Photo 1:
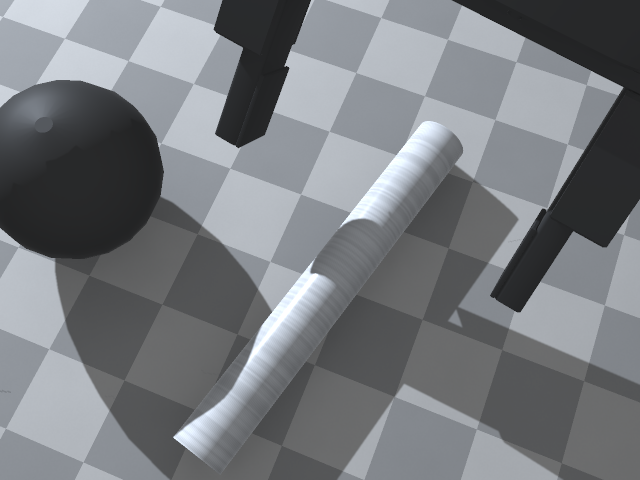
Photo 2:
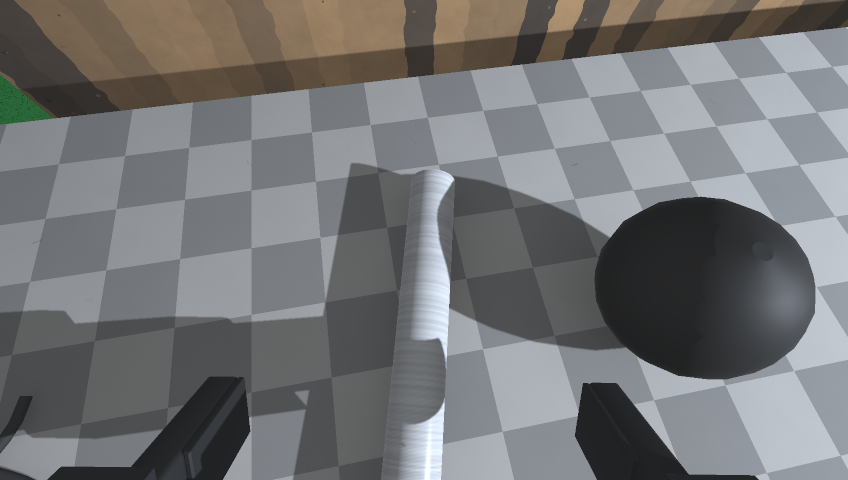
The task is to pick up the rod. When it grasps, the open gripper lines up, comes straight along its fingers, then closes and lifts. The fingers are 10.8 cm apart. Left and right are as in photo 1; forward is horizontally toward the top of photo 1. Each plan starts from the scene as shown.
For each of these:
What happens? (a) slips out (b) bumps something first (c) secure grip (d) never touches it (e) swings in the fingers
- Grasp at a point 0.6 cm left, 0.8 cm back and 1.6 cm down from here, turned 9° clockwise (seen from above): a
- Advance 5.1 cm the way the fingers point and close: b
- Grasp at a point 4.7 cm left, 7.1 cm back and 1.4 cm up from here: d
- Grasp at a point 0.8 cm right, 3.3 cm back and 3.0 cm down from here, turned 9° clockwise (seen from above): c
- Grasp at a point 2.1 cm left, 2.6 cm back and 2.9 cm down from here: c
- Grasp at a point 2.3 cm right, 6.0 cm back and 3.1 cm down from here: b
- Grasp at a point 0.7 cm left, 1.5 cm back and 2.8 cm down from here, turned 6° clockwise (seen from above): c
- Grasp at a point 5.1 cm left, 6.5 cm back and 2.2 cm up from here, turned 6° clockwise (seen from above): d
